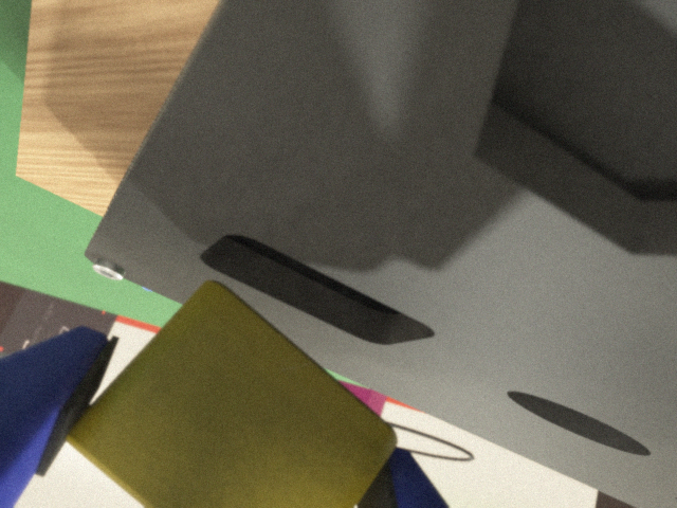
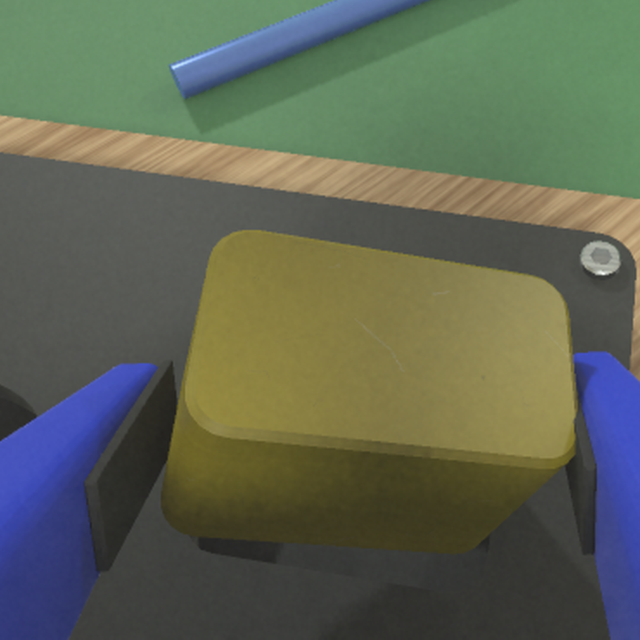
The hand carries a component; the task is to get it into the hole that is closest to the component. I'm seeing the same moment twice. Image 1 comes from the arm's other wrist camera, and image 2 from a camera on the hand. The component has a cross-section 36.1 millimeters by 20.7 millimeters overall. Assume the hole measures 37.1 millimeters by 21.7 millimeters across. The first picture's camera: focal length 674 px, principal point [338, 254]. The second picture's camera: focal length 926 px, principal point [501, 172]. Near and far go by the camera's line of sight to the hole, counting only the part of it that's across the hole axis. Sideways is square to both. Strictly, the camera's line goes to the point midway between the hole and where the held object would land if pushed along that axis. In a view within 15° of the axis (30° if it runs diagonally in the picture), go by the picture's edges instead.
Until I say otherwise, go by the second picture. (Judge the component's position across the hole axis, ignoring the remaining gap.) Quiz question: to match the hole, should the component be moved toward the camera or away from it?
Away from it
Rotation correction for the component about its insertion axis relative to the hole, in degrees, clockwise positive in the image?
+11
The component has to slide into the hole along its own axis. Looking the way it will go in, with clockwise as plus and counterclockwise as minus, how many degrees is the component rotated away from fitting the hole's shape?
-11°
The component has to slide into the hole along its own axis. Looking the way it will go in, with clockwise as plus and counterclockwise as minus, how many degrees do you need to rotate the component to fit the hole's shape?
+11°
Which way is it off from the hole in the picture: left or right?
Left
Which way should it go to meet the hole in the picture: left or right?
Right
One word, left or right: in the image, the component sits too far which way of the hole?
left
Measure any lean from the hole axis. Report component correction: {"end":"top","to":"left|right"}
{"end":"top","to":"left"}
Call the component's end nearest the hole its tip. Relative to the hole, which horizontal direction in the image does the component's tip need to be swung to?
Right
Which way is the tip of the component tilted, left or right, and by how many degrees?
Left, 18 degrees
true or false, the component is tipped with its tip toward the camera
false
